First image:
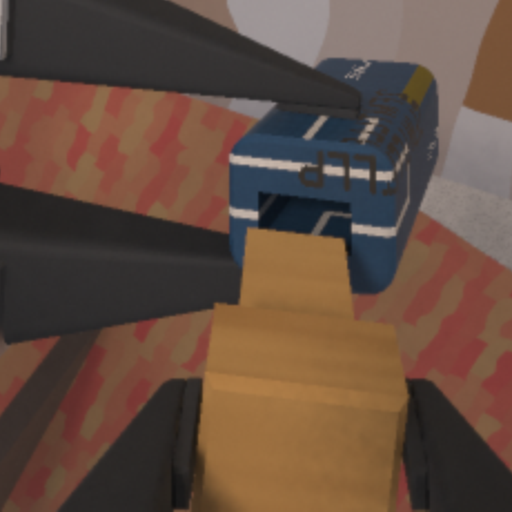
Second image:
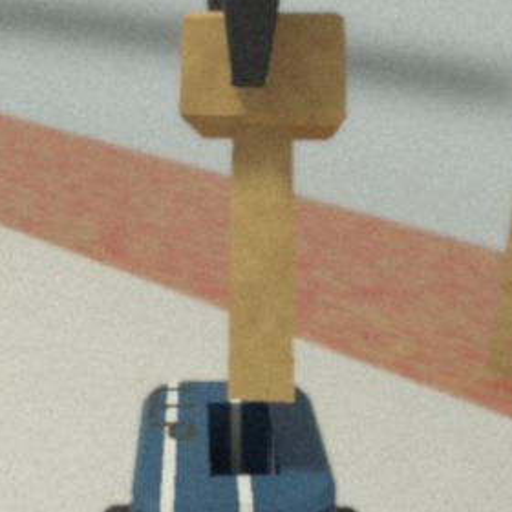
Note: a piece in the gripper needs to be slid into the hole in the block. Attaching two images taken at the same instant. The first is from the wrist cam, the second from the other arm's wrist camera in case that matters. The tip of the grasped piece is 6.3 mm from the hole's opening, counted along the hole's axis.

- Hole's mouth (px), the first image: (304, 223)
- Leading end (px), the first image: (292, 258)
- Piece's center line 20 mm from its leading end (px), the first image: (293, 337)
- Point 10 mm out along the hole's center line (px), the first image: (285, 251)
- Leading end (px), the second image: (262, 386)
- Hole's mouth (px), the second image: (241, 435)
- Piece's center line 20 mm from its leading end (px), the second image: (263, 219)
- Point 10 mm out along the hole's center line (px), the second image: (240, 356)
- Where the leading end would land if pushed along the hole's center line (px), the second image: (262, 435)
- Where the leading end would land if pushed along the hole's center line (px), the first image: (304, 240)
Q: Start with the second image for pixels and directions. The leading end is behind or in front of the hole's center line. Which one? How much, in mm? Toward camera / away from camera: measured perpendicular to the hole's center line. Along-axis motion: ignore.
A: Behind, 0.2 mm
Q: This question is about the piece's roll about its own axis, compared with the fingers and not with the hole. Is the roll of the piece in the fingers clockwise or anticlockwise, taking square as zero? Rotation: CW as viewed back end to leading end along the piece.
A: Clockwise
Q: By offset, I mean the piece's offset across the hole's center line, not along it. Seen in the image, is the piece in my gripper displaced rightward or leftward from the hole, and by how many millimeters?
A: Rightward, 2.6 mm
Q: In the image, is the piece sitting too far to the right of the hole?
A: Yes
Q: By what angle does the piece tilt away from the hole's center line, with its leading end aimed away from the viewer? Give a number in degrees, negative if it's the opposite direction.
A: -17
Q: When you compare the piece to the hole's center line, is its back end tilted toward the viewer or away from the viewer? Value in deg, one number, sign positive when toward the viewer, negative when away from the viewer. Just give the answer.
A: -17
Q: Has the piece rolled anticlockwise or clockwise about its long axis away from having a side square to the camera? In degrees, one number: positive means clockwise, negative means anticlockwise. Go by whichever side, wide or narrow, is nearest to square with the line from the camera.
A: 1
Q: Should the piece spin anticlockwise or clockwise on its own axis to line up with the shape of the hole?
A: Anticlockwise
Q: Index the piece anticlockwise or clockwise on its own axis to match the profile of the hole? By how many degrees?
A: Anticlockwise, 7°
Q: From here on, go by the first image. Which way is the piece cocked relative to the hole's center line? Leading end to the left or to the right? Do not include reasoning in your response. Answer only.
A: Left
